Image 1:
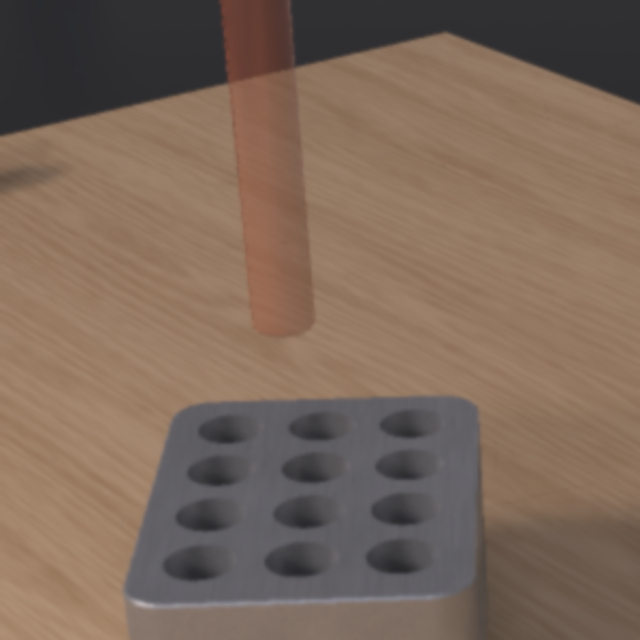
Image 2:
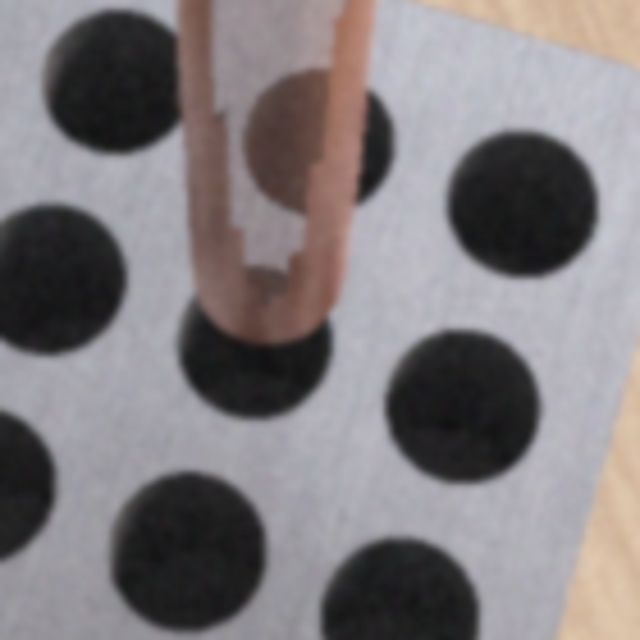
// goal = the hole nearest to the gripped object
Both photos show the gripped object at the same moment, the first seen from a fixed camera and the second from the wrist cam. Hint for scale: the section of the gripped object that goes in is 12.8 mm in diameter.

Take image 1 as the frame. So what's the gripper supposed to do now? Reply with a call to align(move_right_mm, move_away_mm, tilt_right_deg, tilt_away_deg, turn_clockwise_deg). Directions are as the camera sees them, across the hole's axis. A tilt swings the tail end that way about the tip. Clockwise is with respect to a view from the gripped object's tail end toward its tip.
align(1.8, -2.9, 0, 1, 0)
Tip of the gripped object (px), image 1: (283, 325)
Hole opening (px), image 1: (308, 511)
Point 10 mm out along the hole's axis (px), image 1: (305, 469)
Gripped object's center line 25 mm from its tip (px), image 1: (273, 211)
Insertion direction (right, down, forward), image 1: [0.00, 0.88, 0.48]
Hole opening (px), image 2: (255, 342)
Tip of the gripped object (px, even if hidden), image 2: (268, 269)
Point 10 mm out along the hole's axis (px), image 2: (254, 318)
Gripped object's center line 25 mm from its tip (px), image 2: (271, 182)
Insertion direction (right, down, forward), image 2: [-0.04, 0.35, 0.93]
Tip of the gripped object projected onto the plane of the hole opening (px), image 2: (267, 375)
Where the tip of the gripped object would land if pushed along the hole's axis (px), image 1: (299, 506)
